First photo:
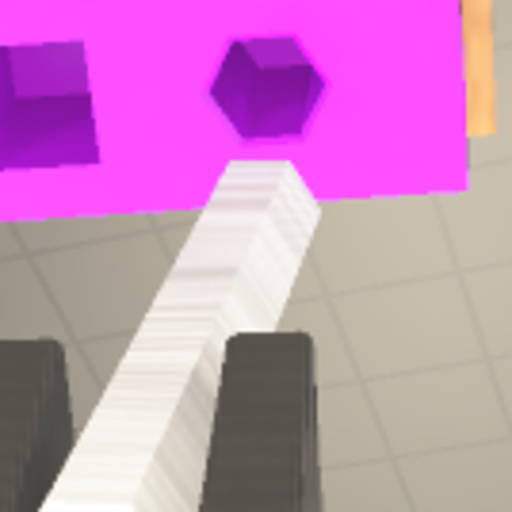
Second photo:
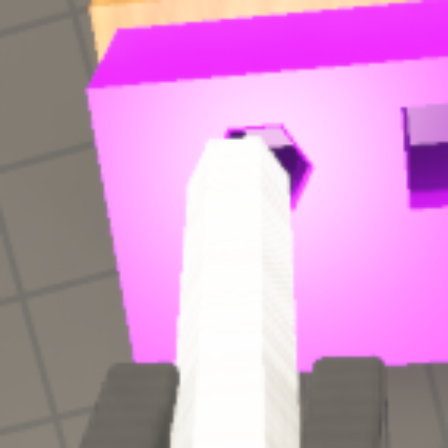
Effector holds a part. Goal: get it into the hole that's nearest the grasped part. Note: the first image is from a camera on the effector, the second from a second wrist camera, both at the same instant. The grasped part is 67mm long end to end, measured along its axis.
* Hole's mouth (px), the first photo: (266, 90)
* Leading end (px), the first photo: (262, 210)
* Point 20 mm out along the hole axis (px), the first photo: (248, 167)
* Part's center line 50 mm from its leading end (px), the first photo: (148, 453)
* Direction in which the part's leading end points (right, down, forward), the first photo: [0.17, -0.47, 0.87]
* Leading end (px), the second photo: (238, 179)
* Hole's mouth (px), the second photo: (260, 171)
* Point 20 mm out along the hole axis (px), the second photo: (246, 239)
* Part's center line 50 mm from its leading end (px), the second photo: (235, 426)
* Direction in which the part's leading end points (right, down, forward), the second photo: [-0.03, -0.57, 0.82]
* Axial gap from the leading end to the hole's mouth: 16.4 mm
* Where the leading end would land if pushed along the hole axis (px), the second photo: (251, 126)
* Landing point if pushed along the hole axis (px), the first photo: (275, 144)
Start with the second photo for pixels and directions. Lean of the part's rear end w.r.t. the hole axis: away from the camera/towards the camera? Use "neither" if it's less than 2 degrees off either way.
neither
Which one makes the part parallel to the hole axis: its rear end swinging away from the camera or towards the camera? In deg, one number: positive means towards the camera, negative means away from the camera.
1
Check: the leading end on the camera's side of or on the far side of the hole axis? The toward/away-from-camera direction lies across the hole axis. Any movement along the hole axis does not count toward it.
Camera's side
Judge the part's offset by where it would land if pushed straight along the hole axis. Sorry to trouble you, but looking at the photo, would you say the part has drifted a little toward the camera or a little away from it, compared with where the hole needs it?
toward
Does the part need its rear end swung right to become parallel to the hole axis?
No
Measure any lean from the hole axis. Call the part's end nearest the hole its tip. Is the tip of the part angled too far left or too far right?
Too far left
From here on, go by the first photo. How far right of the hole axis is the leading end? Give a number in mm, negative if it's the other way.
2.0
